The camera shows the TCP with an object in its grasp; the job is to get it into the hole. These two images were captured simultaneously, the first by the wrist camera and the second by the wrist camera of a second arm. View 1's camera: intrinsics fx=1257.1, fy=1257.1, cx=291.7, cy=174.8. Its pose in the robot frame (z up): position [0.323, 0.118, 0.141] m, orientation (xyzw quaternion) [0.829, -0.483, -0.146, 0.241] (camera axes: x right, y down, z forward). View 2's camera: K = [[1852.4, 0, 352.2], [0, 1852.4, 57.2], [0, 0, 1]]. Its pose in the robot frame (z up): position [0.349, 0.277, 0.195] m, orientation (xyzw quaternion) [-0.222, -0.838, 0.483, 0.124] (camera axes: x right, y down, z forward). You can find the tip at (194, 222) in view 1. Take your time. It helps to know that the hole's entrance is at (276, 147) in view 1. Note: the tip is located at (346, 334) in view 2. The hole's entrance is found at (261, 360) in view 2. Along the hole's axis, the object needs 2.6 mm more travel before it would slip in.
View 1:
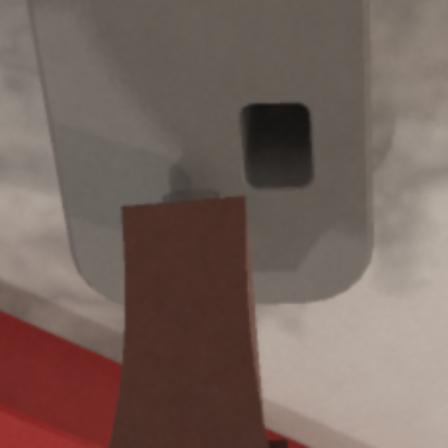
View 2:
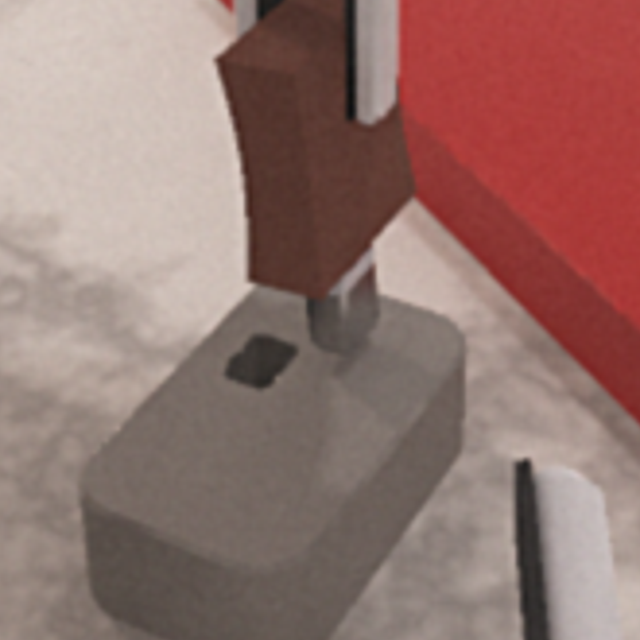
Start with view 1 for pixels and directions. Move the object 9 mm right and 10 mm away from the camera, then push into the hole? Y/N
No. That move goes the wrong way. Swing the object's back end 5° left, pivoting on its tip. Shift the object 9 mm right and 10 mm towards the camera. Then push it straight in.
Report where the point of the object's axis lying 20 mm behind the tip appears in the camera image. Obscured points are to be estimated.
(197, 332)
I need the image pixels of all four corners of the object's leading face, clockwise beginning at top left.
(163, 192), (217, 187), (223, 252), (171, 256)
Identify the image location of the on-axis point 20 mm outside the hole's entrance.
(272, 252)
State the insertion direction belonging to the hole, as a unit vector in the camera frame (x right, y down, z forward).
[0.01, -0.54, 0.84]
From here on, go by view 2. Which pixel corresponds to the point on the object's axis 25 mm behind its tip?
(329, 192)
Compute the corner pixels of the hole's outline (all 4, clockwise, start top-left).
(258, 331), (303, 346), (264, 390), (218, 374)
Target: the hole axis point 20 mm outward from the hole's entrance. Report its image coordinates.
(256, 249)
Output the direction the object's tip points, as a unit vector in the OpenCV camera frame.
[0.09, 0.88, 0.47]
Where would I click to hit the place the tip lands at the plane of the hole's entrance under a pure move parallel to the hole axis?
(346, 348)
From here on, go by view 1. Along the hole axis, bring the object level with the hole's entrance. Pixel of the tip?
(195, 210)
